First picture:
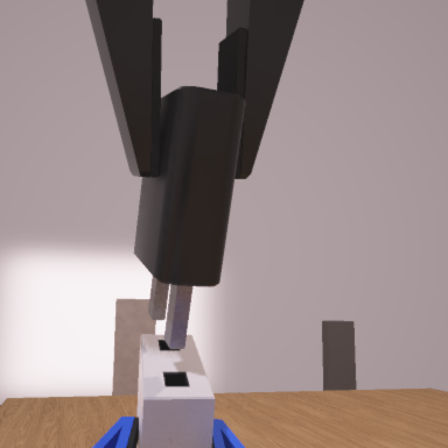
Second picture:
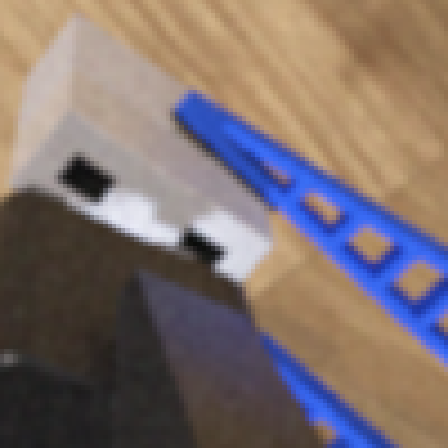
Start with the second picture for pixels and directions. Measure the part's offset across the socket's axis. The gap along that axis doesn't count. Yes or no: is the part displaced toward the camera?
Yes
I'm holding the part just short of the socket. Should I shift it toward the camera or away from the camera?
I should shift it away from the camera.
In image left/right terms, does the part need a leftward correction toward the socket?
No
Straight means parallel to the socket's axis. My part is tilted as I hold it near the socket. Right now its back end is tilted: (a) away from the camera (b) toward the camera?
b
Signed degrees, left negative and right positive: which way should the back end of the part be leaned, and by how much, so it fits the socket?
-2°
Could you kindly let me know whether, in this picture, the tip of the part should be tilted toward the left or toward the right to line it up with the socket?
The tip should be tilted toward the right.
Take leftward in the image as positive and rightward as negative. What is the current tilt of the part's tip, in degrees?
2°
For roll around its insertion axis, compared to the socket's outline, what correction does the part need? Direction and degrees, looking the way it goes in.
Clockwise 9°
